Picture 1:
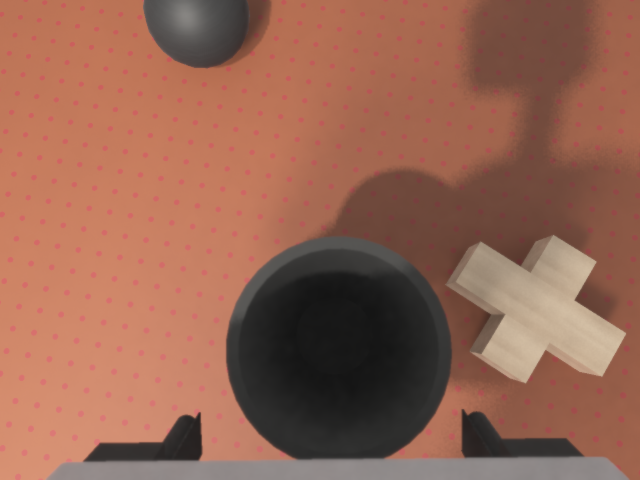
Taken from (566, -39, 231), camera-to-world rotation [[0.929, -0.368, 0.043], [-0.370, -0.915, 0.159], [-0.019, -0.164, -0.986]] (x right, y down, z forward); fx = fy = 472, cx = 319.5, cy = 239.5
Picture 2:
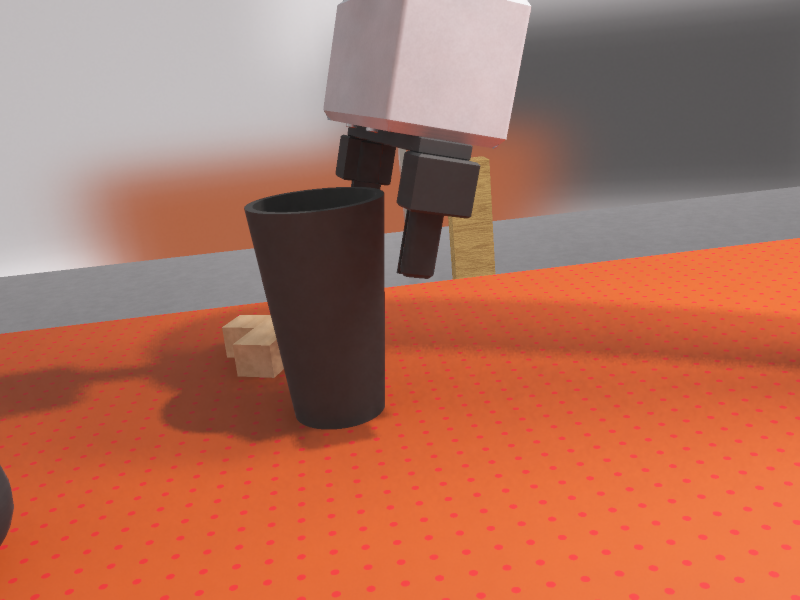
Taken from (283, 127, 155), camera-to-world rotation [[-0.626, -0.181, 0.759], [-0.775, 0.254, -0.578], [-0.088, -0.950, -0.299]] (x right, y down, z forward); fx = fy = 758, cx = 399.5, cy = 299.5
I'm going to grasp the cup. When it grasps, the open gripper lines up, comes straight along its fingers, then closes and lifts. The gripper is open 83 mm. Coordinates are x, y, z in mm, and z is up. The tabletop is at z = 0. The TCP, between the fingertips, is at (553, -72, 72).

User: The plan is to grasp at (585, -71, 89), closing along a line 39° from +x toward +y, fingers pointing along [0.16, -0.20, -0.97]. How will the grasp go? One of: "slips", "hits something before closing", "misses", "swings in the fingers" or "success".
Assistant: slips
